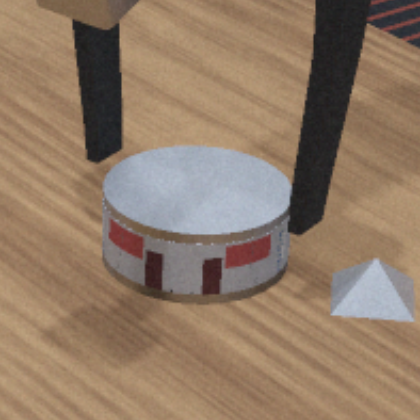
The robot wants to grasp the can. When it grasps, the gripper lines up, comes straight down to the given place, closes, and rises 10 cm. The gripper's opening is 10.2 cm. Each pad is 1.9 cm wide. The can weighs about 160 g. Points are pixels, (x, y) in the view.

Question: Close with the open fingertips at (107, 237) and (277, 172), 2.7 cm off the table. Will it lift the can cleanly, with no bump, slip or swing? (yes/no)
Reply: yes
